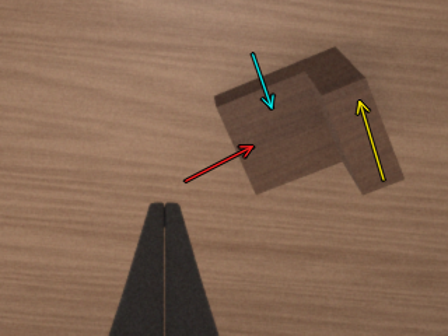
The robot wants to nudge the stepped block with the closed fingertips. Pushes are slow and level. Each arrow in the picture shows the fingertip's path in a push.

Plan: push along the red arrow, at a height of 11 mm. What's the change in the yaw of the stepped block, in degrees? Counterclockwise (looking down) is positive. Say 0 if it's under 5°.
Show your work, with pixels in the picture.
The push goes from (185, 181) to (252, 146).
In the picture, it goes mostly right.
The center of mass is at (316, 121). Projected to the push's height, it's at (313, 116).
The push's line passes through the center of mass.
Pushing right, through the center of mass, slides it with almost no turn.
Answer: 0
